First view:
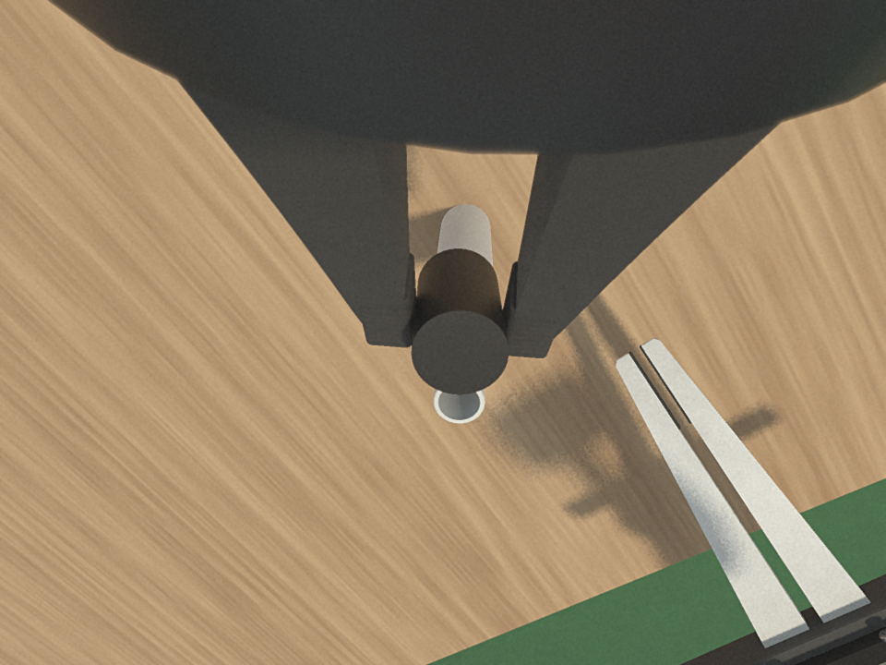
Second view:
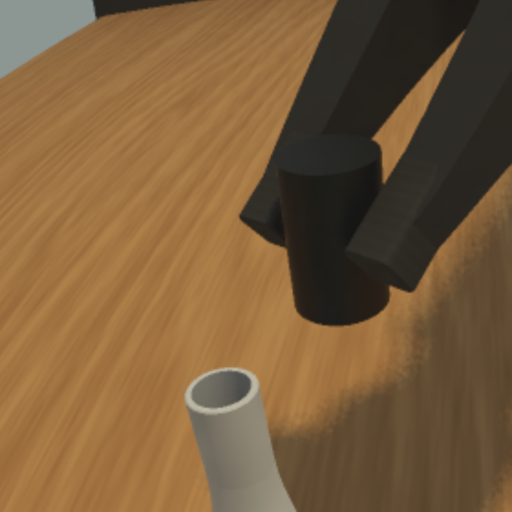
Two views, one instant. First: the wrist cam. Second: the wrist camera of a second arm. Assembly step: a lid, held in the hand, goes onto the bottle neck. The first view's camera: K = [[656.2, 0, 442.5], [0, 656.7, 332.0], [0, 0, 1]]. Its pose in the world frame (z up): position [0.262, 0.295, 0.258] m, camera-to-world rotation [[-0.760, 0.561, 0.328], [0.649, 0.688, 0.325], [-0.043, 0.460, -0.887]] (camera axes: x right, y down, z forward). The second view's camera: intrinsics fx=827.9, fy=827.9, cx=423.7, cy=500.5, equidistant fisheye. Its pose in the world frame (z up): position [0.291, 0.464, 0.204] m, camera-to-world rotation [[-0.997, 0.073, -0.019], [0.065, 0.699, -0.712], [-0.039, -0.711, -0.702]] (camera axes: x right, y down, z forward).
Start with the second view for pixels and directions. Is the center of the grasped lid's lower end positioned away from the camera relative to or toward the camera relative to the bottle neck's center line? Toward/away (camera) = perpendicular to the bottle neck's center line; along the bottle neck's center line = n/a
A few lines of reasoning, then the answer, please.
The second view: leading end at [342, 299], bottle neck at [221, 388]
The first view: leading end at [457, 285], bottle neck at [459, 402]
Let g be the gap along the axis, d the offset away from the second view's camera, and s the offset to the right in the second view
s ≈ 22.5 mm
In the second view it looks 10.5 mm out along the axis: 0.82 g + 0.57 d - 0.06 s = 10.5
In the first view it looks -24.8 mm out along the axis: 0.55 g - 0.53 d - 0.65 s = -24.8
Solving: g = 0.6 mm, d = 19.9 mm
Answer: away
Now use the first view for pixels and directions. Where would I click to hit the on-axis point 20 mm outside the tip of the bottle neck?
[457, 456]
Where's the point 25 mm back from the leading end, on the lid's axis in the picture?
[459, 344]
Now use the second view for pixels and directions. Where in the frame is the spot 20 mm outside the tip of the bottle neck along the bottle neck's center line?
[196, 279]
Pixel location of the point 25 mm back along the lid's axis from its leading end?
[329, 173]
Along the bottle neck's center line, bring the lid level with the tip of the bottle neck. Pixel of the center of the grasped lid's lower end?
[342, 302]
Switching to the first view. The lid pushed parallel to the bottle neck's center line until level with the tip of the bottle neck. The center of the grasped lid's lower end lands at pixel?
[457, 284]
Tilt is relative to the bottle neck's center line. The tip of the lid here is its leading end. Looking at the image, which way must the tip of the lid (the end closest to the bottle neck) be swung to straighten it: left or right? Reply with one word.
right
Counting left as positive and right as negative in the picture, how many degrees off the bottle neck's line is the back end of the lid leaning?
-2°
